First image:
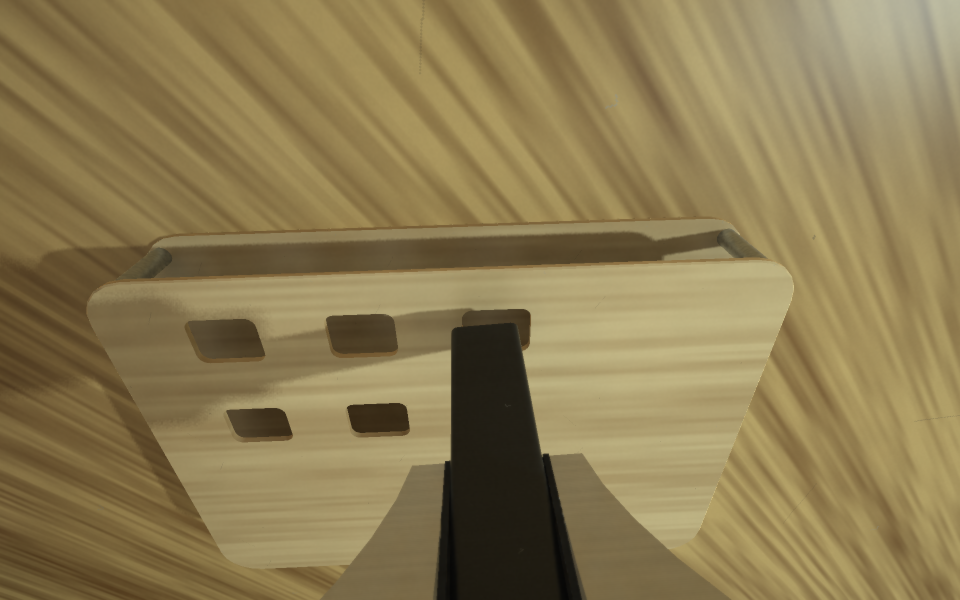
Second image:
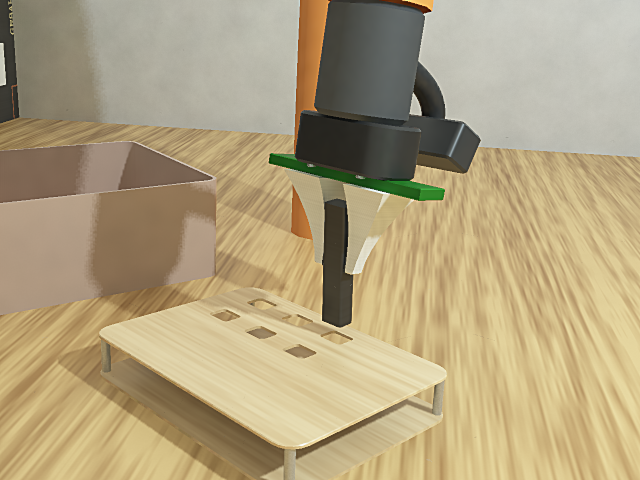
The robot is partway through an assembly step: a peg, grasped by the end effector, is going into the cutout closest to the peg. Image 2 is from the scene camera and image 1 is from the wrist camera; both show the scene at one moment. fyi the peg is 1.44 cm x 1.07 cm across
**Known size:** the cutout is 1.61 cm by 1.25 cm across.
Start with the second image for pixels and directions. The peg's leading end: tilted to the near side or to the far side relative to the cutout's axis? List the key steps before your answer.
Leading end at (336, 321)
50 mm back along its center line: (339, 236)
If it were straight, that would be at (341, 235)
The difference has a component of 1.0 px to the near side
At about 0.55 px/mm, that's 1.0 / 0.55 = 1.8 mm
Its back end leans asin(1.8 / 50) = 2° that way, so its leading end points to the far side
Answer: far side

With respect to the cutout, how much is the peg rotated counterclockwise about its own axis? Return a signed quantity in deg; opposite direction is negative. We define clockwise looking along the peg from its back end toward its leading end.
3

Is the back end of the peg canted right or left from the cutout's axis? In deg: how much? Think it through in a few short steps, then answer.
Leading end at (336, 321)
50 mm back along its center line: (339, 236)
If it were straight, that would be at (341, 235)
The difference has a component of 1.7 px left
At about 1.87 px/mm, that's 1.7 / 1.87 = 0.9 mm
Its back end leans asin(0.9 / 50) = 1° that way, so its leading end points right
Answer: left, 1 degree

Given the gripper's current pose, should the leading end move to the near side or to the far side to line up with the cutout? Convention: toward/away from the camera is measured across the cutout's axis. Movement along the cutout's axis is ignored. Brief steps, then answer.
The second image: leading end at (336, 321), cutout at (336, 337)
The first image: leading end at (485, 344), cutout at (496, 331)
Let g be the gap along the axis, d the offset away from the second image's camera, and s the offset to the right in the second image
s ≈ -0.4 mm
In the second image it looks 8.8 mm out along the axis: 0.91 g + 0.41 d = 8.8
In the first image it looks 2.5 mm out along the axis: 0.59 g - 0.63 d - 0.5 s = 2.5
Solving: g = 8.0 mm, d = 3.8 mm
Answer: near side

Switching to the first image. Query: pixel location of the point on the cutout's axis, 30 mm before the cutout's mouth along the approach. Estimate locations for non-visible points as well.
(507, 429)

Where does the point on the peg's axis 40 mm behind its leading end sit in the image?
(501, 518)

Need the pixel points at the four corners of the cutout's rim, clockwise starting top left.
(461, 310), (531, 308), (529, 351), (463, 353)

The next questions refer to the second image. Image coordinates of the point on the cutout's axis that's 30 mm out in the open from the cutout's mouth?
(339, 286)

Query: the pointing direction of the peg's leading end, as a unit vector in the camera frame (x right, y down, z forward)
[-0.02, 0.94, 0.33]

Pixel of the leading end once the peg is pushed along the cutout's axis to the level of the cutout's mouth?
(336, 334)

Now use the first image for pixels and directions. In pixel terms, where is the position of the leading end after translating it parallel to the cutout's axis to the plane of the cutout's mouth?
(484, 323)
